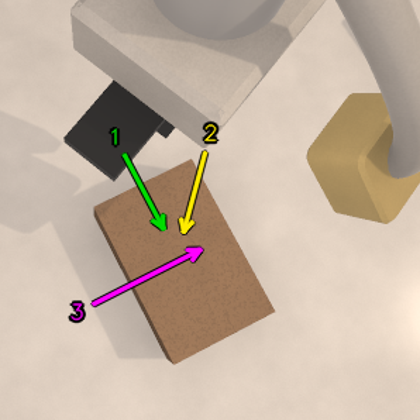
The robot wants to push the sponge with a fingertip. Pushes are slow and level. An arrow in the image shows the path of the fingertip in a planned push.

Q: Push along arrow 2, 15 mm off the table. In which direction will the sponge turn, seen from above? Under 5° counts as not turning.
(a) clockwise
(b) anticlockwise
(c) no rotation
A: b
